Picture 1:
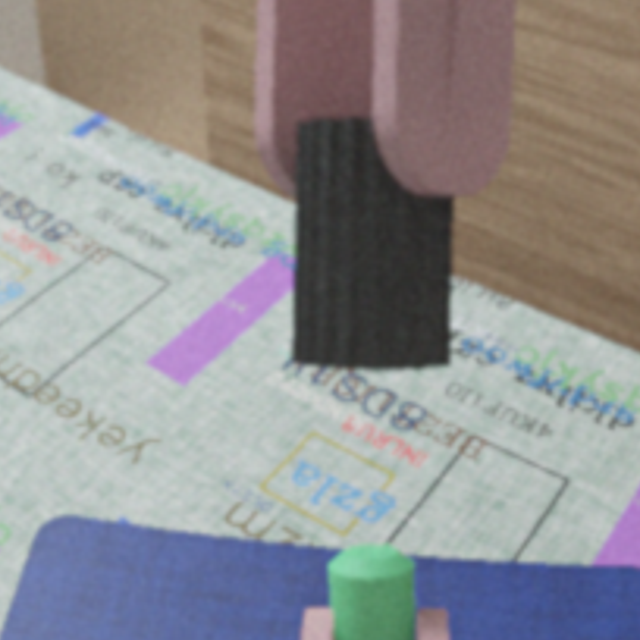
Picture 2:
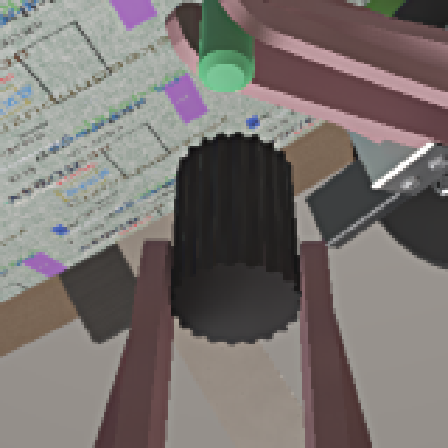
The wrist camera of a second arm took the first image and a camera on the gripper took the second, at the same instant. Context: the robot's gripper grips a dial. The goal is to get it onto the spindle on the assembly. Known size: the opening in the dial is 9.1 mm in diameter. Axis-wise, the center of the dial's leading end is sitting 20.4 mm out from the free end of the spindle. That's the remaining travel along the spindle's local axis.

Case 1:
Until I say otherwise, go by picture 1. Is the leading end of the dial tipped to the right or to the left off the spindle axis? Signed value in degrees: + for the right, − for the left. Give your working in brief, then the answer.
Leading end at (370, 362)
20 mm back along its center line: (375, 164)
If it were straight, that would be at (363, 163)
The difference has a component of 11.5 px to the right
At about 9.96 px/mm, that's 11.5 / 9.96 = 1.2 mm
Its tail end leans asin(1.2 / 20) = 3° that way, so its leading end points to the left
=> -3
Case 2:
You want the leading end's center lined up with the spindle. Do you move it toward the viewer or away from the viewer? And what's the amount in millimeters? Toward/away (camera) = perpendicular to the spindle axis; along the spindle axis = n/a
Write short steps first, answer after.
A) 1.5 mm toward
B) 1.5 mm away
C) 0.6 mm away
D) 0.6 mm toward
Picture 1: leading end at (370, 362), spindle at (371, 551)
Picture 2: leading end at (234, 174), spindle at (225, 77)
Let g be the gap along the axis, d the offset away from picture 1's camera, and s the offset to the right in picture 1
s ≈ 0.7 mm
In picture 1 it looks 19.0 mm out along the axis: 0.95 g + 0.3 d = 19.0
In picture 2 it looks 1.6 mm across the axis (right is positive): -0.78 d + 0.62 s = 1.6
Solving: g = 20.5 mm, d = -1.5 mm
=> B
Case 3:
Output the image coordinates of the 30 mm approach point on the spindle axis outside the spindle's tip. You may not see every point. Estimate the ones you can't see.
(360, 267)
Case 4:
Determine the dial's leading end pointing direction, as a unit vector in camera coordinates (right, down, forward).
[-0.02, 0.99, -0.13]
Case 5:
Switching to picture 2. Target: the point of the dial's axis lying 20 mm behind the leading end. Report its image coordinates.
(235, 282)
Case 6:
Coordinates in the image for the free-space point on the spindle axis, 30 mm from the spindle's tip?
(221, 224)
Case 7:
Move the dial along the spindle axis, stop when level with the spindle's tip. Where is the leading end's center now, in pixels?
(236, 80)
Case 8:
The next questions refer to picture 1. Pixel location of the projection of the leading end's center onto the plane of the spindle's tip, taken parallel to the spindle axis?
(378, 555)
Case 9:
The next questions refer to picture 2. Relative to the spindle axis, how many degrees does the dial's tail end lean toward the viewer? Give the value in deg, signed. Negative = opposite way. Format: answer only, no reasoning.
+3
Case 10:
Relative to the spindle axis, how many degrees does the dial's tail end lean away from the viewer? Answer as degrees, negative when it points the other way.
-3
